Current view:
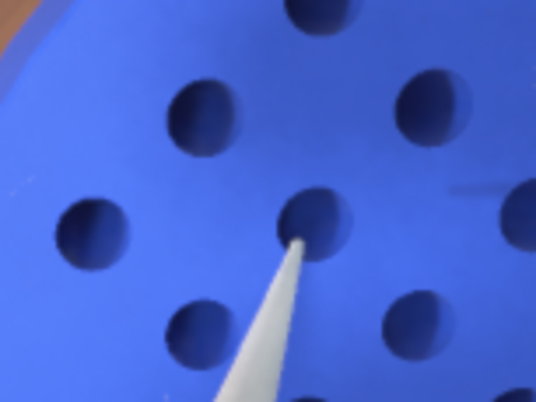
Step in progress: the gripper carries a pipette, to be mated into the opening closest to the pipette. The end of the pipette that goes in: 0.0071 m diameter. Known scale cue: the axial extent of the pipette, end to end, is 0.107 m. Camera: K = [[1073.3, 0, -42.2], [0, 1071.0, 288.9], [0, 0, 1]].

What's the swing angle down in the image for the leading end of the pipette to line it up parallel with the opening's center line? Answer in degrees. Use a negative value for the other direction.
+16.7
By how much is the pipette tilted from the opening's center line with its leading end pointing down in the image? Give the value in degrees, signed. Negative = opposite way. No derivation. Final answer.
-16.7
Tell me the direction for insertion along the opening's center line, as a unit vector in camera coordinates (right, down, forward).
[0.00, -0.26, 0.97]
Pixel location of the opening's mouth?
(314,224)
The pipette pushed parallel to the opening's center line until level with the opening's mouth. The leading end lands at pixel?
(267,224)
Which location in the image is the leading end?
(297,245)
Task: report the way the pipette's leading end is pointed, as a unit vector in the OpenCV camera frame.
[0.40, -0.50, 0.77]
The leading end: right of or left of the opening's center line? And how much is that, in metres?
0.006 m left
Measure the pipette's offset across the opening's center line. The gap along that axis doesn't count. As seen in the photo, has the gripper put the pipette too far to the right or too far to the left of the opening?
It has put it too far to the left.
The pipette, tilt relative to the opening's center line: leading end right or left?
right
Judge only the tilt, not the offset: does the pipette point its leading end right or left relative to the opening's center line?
right
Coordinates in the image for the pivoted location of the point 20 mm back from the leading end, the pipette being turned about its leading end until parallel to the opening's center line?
(357,286)
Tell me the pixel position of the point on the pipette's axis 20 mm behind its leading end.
(268,332)
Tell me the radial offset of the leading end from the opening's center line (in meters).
0.006
